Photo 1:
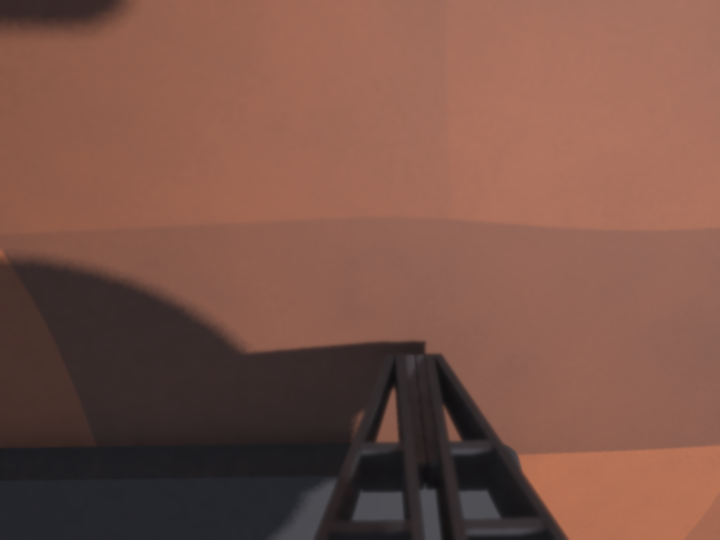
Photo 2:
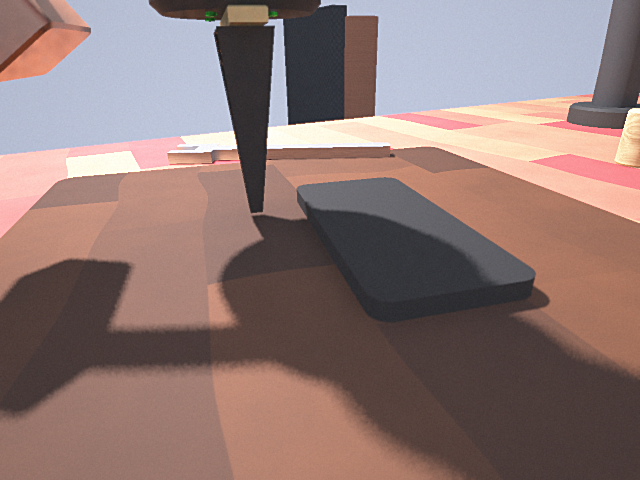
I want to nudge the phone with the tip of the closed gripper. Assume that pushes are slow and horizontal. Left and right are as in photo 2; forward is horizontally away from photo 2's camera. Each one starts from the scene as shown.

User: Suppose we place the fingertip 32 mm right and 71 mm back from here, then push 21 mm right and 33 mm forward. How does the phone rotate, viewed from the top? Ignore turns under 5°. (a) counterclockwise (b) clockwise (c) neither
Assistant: c

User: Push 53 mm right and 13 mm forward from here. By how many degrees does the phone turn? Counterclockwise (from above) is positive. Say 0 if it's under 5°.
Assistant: -18

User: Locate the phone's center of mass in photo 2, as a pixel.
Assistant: (386, 226)

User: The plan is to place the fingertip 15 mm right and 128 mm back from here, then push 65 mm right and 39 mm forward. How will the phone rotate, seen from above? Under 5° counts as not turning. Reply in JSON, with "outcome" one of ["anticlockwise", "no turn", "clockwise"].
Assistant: {"outcome": "anticlockwise"}

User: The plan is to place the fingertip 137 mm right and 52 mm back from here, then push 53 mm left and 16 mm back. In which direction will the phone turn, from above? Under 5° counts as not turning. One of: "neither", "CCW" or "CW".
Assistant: CW

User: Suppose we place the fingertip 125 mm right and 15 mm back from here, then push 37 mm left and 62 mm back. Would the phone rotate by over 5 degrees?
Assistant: Yes.

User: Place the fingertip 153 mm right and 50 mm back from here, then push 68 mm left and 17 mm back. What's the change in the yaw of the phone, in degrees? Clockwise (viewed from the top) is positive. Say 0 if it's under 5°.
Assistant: 19

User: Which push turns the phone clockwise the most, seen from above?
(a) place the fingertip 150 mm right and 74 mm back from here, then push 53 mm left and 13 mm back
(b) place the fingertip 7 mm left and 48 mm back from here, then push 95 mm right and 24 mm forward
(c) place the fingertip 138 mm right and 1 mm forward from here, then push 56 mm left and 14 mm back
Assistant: (a)

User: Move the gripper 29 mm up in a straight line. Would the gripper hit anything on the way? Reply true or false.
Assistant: false

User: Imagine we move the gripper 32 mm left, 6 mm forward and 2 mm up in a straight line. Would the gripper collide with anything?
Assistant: No.
